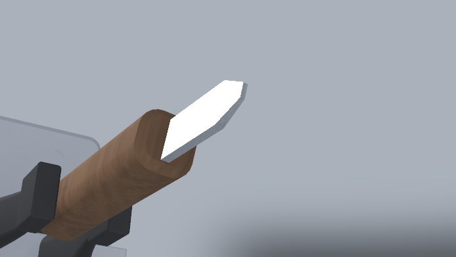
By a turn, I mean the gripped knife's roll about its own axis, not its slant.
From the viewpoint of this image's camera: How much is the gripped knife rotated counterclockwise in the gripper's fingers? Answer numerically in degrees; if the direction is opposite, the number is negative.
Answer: -8
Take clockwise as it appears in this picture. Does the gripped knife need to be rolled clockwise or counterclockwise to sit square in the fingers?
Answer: counterclockwise
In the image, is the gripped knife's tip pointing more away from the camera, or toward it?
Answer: toward
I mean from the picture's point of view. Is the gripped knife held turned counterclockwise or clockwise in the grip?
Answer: clockwise
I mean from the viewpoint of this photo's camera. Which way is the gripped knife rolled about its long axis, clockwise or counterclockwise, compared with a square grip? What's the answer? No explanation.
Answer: clockwise
